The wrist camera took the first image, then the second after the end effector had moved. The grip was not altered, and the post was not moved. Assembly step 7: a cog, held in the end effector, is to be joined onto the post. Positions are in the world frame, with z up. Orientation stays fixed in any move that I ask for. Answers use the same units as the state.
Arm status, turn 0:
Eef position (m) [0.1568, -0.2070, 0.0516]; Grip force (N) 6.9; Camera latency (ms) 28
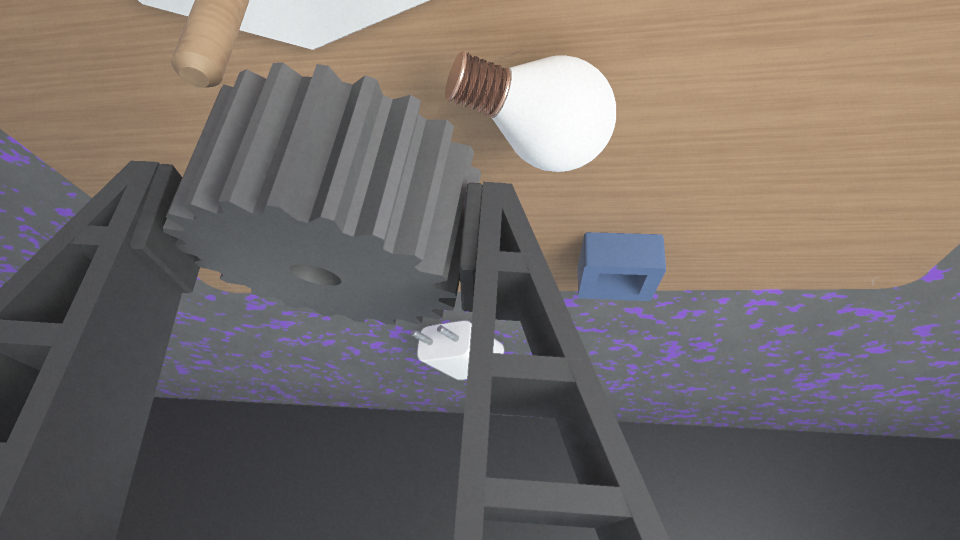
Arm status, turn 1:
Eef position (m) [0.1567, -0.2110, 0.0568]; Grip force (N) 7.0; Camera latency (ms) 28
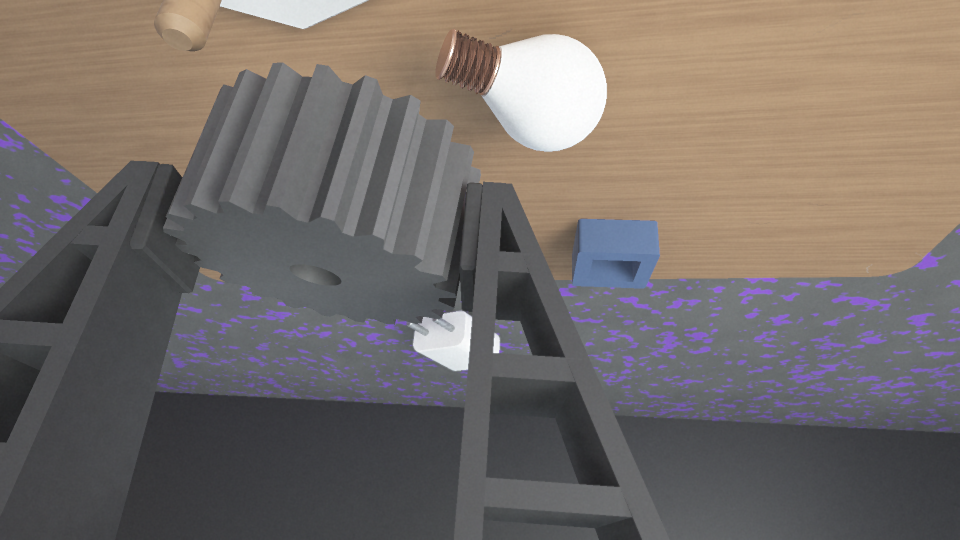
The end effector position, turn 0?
[0.1568, -0.2070, 0.0516]
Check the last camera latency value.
28 ms
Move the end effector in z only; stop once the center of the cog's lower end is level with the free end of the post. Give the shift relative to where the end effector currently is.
[0.0000, 0.0000, -0.0097]
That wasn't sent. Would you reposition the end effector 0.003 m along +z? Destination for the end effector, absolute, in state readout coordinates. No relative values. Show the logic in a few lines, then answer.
Now at [0.1567, -0.2110, 0.0568]
Move by [0.0000, 0.0000, 0.0030]
x: 0.1567 + 0.0000 = 0.1567
y: -0.2110 + 0.0000 = -0.2110
z: 0.0568 + 0.0030 = 0.0598
Final answer: [0.1567, -0.2110, 0.0598]
